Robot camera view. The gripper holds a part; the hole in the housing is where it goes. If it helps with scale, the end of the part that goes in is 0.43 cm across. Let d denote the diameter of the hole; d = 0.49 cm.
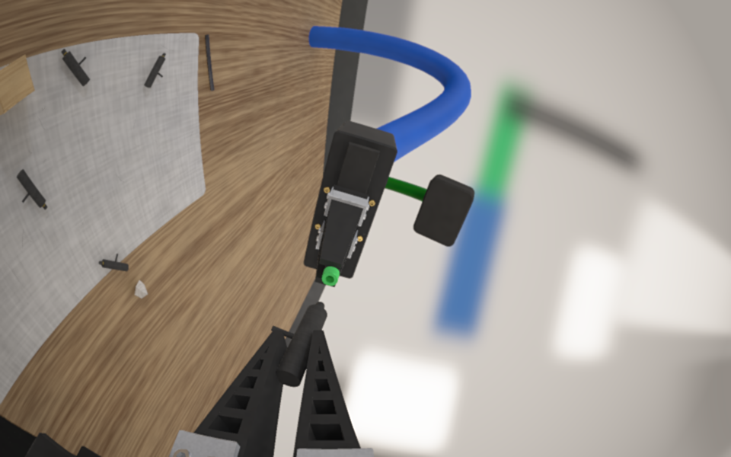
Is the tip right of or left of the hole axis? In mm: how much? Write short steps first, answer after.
Tip at (320, 304), hole at (329, 279)
Gap along the axis ≈ 28.4 mm
Pushed straight in, it lands at (328, 273)
Its miss has a component of 2.6 px left
Scale that way ≈ 1.83 px/mm
Offset = 2.6 / 1.83 = 1.4 mm
Final answer: Left, 1.4 mm
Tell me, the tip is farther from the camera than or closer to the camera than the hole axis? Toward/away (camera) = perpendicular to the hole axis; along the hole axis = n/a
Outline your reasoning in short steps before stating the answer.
Tip at (320, 304), hole at (329, 279)
Gap along the axis ≈ 28.4 mm
Pushed straight in, it lands at (328, 273)
Its miss has a component of 6.0 px closer to the camera
Scale that way ≈ 1.54 px/mm
Offset = 6.0 / 1.54 = 3.9 mm
Final answer: Closer
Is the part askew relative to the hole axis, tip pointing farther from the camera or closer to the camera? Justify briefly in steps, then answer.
If it were straight, the part would be seen about 39° from end-on
It's seen about 43° from end-on
Its rear end leans 43 - 39 = 4° farther from the camera, so its tip points closer to the camera
Final answer: Closer
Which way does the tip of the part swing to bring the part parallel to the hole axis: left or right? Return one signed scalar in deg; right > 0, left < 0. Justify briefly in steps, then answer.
Tip at (320, 304)
30 mm back along its center line: (299, 352)
If it were straight, that would be at (309, 352)
The difference has a component of 9.5 px left
At about 2.7 px/mm, that's 9.5 / 2.7 = 3.5 mm
Its rear end leans asin(3.5 / 30) = 7° that way, so its tip points right
Final answer: -7
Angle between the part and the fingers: 12 degrees
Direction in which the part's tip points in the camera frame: [0.15, -0.39, 0.91]
